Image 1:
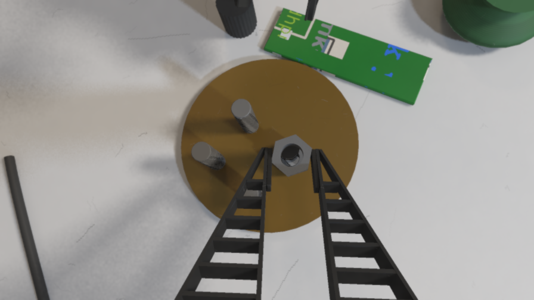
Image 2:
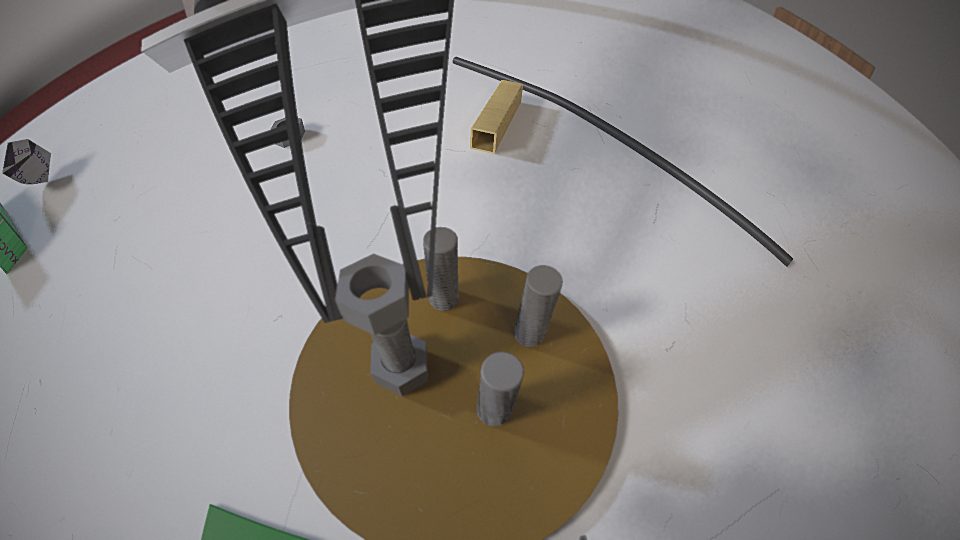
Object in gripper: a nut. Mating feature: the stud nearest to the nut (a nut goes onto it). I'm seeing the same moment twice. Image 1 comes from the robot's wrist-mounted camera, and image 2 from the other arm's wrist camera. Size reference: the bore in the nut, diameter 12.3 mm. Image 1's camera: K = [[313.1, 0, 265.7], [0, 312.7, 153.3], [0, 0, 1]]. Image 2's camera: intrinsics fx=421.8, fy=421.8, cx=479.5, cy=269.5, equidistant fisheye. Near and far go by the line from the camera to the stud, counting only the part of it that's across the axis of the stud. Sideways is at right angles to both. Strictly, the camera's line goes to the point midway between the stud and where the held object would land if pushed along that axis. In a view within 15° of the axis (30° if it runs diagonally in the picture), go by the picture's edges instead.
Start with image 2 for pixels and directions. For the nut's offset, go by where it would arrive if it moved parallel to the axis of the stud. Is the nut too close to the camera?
No.
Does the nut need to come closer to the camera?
Yes.
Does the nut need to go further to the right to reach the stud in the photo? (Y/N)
Y
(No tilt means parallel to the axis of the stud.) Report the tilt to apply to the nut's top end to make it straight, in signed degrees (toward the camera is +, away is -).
+5°
